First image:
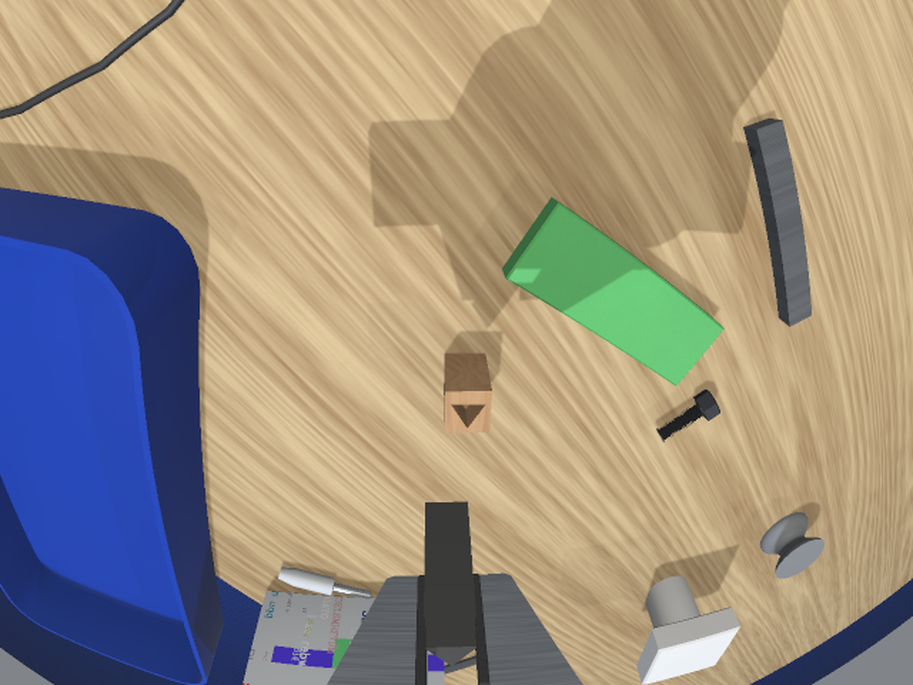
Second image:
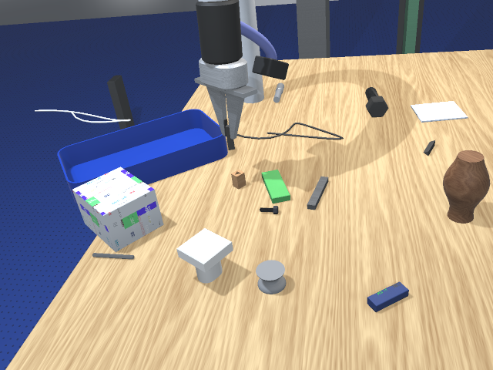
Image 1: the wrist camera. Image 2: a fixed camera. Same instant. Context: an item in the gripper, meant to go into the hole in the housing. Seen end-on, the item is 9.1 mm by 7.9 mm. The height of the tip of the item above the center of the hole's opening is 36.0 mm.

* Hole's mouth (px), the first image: (468, 412)
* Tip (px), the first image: (446, 508)
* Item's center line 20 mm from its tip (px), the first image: (448, 583)
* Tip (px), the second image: (231, 149)
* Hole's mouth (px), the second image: (237, 173)
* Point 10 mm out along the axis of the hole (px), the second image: (236, 167)
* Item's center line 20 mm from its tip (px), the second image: (229, 136)
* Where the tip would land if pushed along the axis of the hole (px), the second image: (234, 171)
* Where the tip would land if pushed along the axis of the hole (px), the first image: (444, 412)

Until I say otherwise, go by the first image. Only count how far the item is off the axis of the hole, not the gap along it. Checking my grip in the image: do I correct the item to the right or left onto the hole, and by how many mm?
Right, 6.6 mm

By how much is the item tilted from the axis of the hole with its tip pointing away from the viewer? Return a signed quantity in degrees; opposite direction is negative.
0
